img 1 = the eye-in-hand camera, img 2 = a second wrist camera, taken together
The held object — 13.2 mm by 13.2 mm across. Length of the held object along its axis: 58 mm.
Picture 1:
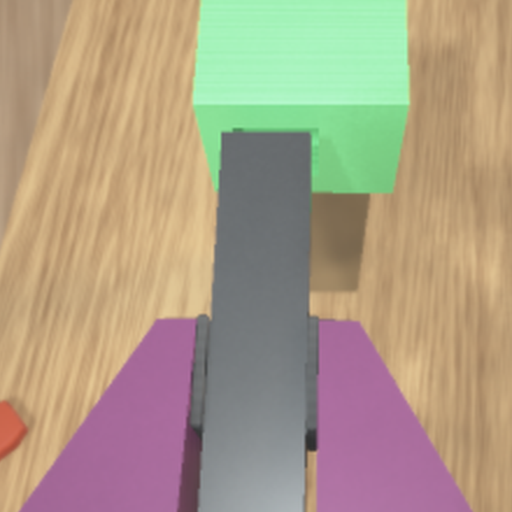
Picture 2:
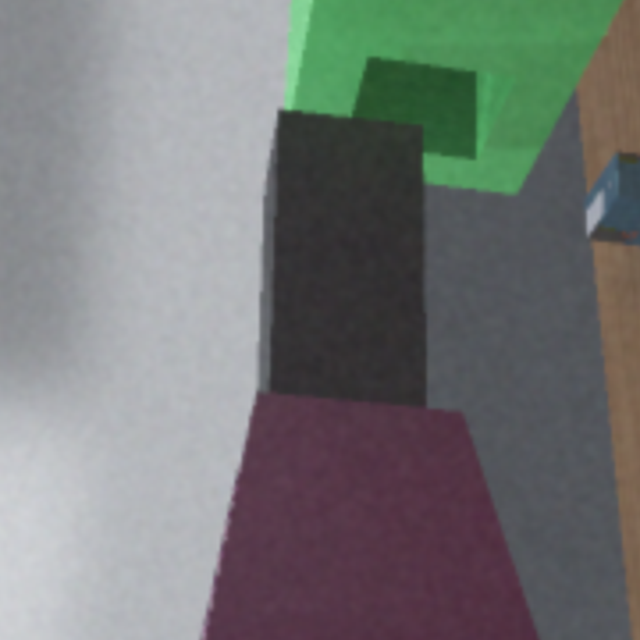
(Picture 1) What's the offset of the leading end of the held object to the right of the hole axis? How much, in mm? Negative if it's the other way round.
-1.3
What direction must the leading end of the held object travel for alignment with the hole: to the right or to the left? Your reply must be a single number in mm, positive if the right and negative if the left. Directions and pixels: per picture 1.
1.3
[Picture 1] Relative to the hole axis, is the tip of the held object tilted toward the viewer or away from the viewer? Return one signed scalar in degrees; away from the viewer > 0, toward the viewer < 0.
-1.5
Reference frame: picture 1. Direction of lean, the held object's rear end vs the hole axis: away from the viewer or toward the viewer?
Away
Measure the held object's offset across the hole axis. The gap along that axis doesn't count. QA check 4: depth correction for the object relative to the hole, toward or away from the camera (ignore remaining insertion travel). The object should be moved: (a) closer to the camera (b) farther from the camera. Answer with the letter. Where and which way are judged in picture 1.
b
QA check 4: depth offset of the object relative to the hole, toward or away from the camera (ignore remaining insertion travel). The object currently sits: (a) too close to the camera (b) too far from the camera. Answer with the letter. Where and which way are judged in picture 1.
a
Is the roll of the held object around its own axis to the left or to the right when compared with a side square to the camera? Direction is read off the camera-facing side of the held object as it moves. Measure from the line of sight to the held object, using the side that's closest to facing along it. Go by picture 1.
Left
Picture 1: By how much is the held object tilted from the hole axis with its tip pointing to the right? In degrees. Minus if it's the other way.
-0.1
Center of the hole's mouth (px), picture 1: [277, 152]
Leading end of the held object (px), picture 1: [269, 155]
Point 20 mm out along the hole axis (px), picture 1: [273, 260]
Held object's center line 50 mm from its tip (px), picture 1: [256, 480]
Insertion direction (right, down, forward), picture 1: [0.02, -0.94, 0.33]
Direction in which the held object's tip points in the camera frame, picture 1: [0.02, -0.95, 0.30]
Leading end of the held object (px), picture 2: [340, 157]
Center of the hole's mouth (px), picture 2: [426, 111]
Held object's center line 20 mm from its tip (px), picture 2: [337, 351]
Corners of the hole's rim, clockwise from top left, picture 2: [367, 55], [515, 77], [477, 160], [343, 142]
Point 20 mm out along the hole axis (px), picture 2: [422, 297]
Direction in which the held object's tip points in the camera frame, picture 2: [0.00, -0.95, 0.32]
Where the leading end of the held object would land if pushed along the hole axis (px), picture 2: [342, 104]
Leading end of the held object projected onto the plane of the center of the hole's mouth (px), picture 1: [270, 123]
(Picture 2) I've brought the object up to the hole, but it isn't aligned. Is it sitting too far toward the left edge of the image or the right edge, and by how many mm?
The left edge, 8.1 mm
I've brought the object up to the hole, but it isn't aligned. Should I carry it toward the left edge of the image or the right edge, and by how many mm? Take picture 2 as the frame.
The right edge, 8.1 mm
